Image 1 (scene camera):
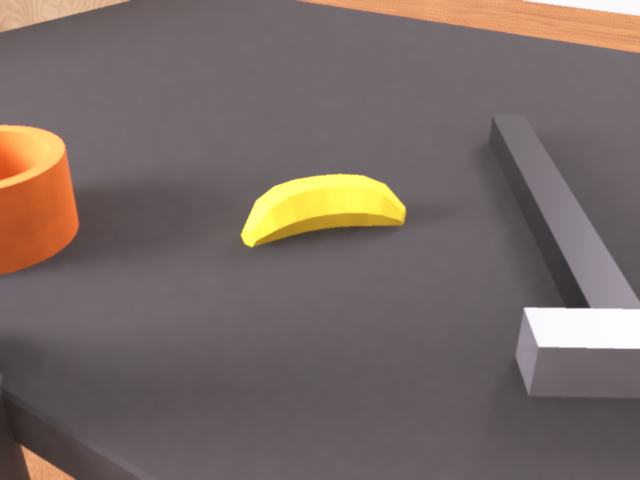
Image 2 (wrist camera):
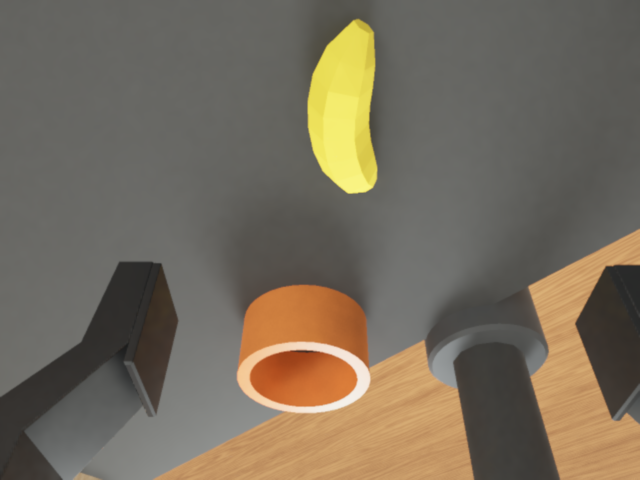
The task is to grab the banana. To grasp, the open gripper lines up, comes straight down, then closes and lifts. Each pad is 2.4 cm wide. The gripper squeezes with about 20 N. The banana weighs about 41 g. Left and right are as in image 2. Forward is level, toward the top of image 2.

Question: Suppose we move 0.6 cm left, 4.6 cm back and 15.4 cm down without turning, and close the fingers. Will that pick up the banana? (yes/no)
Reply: yes
